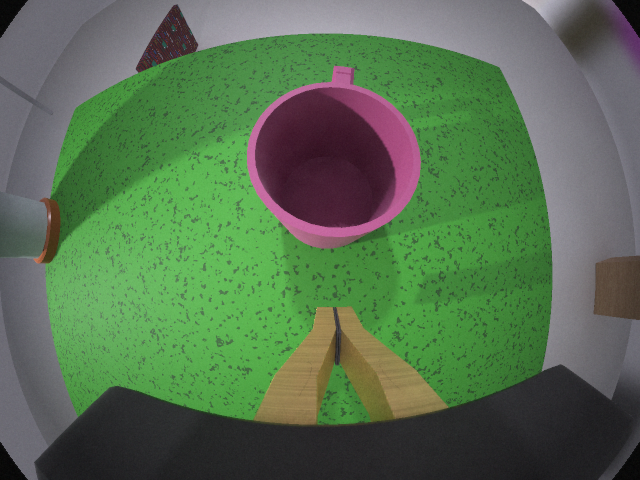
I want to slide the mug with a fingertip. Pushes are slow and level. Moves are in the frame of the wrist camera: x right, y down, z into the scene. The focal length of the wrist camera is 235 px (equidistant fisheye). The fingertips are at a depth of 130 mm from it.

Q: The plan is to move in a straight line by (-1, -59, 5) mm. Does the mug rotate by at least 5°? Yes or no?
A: No
